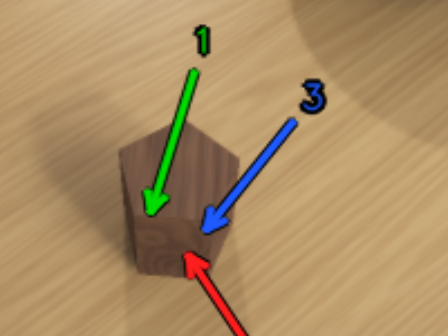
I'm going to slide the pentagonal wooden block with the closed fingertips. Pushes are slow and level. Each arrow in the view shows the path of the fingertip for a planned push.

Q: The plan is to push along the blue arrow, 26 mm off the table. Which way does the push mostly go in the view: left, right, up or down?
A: down

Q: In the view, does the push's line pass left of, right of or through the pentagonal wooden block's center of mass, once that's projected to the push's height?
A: Right of it

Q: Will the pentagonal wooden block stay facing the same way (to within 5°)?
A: No.
